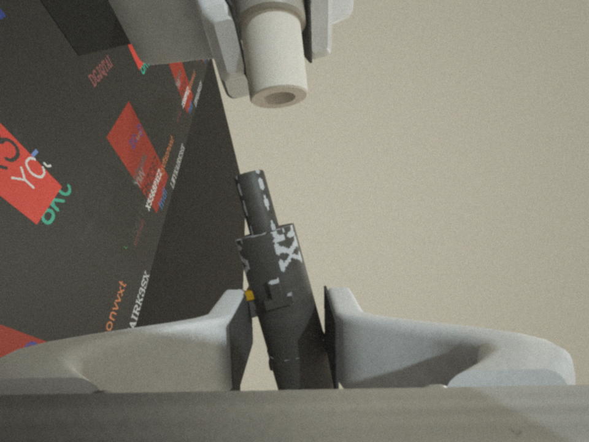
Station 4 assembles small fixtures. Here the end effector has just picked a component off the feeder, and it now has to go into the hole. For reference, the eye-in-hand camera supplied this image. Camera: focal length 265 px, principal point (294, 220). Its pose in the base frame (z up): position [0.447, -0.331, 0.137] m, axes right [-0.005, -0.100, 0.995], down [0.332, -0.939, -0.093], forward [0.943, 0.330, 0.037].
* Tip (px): (248, 173)
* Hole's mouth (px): (279, 98)
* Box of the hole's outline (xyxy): [263, 92, 295, 104]
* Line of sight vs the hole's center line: 71 degrees
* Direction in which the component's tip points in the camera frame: [-0.26, -0.96, -0.07]
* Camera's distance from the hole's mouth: 8.0 cm
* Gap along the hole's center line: 19.2 mm
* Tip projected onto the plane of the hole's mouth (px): (239, 103)

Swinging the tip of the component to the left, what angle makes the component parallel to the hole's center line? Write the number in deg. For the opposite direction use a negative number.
-8

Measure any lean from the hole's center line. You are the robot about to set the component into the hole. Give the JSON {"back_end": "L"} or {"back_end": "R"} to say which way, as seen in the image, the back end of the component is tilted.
{"back_end": "R"}

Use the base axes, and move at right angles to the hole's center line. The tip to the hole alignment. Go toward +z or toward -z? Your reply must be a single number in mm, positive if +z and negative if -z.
+11.2

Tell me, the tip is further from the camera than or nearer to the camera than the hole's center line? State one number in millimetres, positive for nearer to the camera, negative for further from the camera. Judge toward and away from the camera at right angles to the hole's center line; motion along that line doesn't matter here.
-1.0

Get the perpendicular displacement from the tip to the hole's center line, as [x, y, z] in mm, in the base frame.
[-0.6, 0.1, 11.2]

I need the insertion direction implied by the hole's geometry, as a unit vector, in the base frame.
[-0.42, 0.91, -0.03]

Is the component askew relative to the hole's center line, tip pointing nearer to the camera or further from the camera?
Further

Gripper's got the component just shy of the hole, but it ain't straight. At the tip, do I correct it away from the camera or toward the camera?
Toward
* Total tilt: 8 degrees
